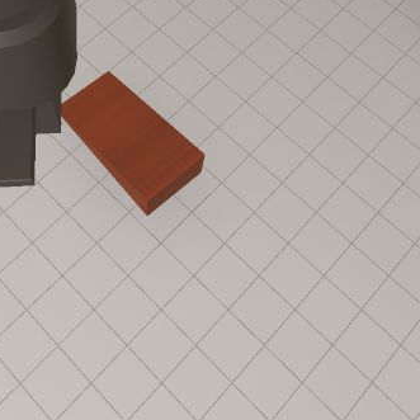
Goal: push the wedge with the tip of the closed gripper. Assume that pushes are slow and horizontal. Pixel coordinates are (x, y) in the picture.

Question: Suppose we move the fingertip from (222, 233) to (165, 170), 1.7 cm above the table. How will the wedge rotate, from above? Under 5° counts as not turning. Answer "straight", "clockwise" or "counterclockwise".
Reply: straight
